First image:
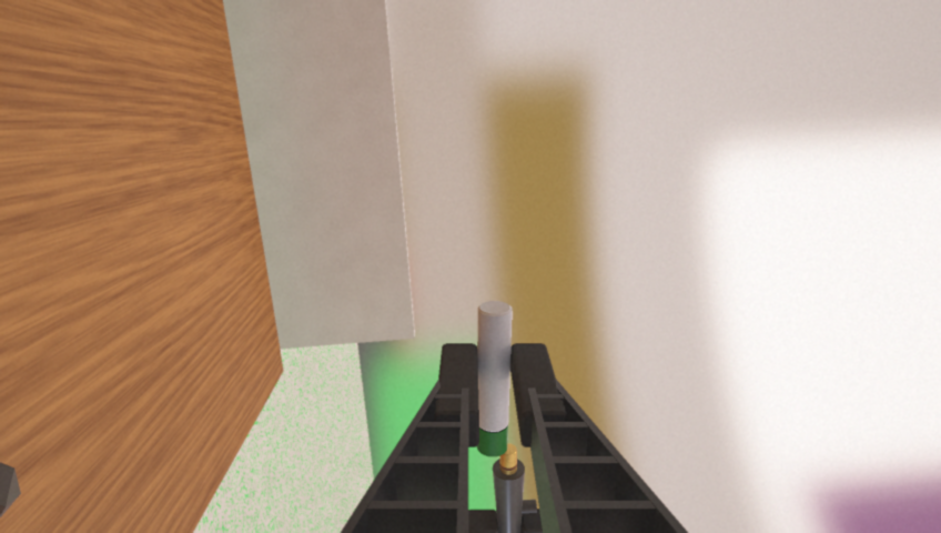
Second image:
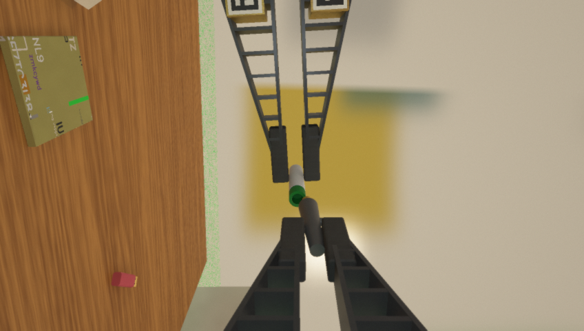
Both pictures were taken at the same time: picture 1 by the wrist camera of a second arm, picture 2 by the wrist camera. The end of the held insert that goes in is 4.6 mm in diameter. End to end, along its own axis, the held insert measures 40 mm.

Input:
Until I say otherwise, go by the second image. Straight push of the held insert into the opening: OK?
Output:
No. Tilt the held insert's tail end 2 degrees left, pivoting on its tip. Move the held insert 4.3 mm left and 0.6 mm to the near side. Then guide it straight in.

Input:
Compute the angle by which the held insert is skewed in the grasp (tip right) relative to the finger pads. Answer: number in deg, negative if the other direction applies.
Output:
-4

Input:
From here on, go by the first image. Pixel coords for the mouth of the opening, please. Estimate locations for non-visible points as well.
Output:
(492, 446)

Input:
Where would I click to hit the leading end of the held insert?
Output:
(508, 449)

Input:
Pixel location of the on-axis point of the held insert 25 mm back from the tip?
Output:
(509, 520)

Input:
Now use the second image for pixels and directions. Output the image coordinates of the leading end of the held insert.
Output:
(306, 200)

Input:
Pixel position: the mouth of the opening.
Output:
(297, 199)

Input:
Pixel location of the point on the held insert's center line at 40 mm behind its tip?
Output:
(317, 250)

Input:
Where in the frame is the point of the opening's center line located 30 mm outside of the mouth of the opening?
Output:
(299, 231)

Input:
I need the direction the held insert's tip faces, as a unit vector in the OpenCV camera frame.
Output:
[-0.05, -0.33, 0.94]

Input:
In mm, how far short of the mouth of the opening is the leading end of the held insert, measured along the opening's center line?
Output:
1.1 mm

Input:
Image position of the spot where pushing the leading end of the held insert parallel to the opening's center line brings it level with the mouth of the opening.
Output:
(306, 199)

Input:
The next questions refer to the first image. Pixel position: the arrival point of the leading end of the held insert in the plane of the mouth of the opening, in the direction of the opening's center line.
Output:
(508, 445)

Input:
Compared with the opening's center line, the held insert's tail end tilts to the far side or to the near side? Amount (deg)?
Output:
Far side, 1 degree
